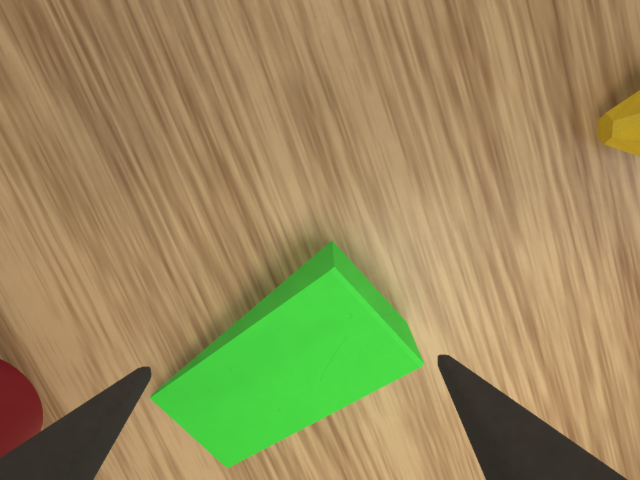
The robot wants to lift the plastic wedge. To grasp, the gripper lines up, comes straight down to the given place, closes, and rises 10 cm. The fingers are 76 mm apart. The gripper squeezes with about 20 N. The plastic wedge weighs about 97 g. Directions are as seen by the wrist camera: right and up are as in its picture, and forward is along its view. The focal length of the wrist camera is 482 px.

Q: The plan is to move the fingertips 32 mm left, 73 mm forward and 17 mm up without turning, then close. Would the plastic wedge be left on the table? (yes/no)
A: yes
